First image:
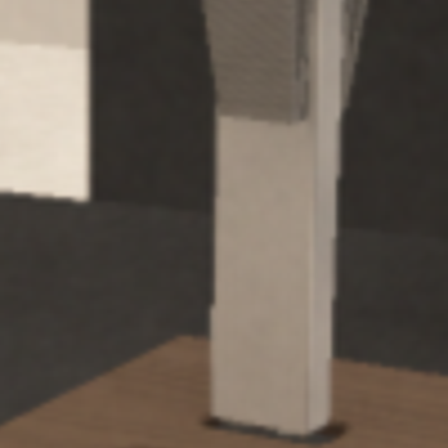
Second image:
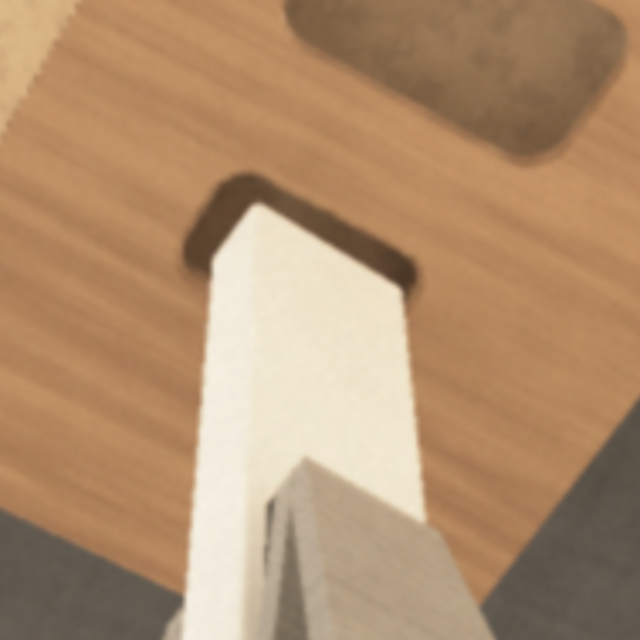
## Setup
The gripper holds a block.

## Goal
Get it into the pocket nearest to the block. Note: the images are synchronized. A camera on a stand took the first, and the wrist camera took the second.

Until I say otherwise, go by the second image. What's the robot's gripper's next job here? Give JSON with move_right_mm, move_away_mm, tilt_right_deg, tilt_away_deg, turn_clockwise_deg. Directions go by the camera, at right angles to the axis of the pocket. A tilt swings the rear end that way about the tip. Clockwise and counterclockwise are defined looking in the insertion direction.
{"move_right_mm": -0.7, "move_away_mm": -0.4, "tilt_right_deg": 0, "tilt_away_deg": 0, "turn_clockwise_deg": -4}
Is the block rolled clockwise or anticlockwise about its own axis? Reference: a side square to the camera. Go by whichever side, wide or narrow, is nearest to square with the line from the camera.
Clockwise
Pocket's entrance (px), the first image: (274, 424)
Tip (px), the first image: (269, 422)
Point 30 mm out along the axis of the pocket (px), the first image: (281, 215)
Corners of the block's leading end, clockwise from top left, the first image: (215, 419), (235, 408), (324, 425), (304, 436)
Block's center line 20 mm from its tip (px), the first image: (273, 284)
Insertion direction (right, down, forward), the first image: [-0.04, 0.95, 0.31]
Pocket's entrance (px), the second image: (299, 269)
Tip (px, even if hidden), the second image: (307, 274)
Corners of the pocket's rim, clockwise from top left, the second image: (233, 166), (430, 270), (362, 367), (169, 268)
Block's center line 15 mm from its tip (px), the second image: (309, 362)
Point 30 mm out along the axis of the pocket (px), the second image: (299, 462)
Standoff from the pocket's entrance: 0.2 mm
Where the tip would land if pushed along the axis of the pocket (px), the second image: (307, 273)
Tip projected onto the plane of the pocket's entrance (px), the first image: (269, 423)
